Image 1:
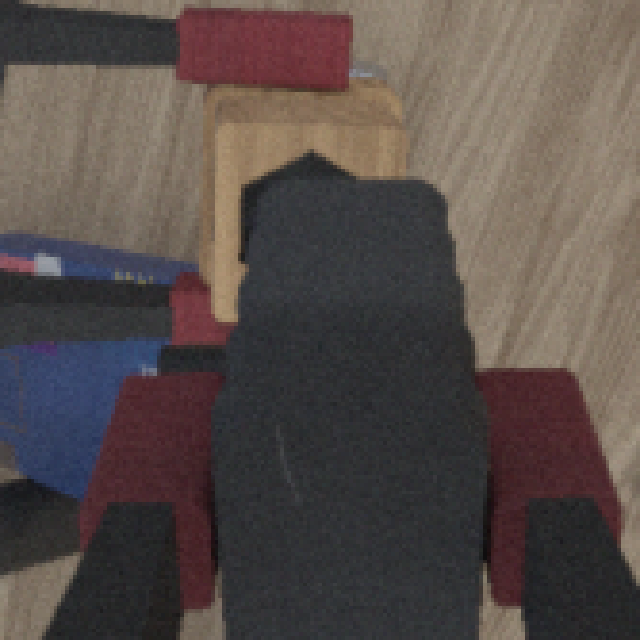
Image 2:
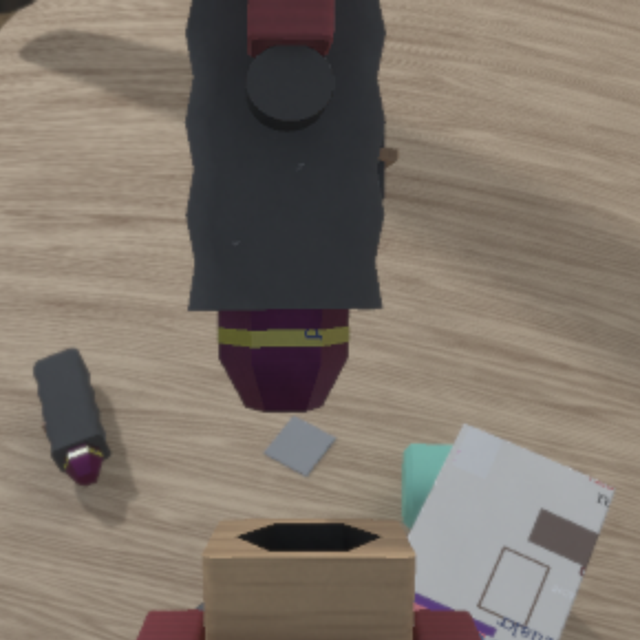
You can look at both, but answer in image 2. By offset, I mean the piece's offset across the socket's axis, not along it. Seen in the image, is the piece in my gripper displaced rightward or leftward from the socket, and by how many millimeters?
Leftward, 3.3 mm

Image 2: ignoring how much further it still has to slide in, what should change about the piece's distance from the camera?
make it closer

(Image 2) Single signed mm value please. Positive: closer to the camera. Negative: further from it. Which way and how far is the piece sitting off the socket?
-3.8

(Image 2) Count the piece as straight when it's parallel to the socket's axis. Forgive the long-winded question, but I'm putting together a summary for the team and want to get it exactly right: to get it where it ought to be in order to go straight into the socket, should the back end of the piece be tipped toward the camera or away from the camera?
Away

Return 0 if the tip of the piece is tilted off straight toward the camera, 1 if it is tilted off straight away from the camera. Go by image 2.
1

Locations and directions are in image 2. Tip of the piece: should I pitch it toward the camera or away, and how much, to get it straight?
Toward, 6°
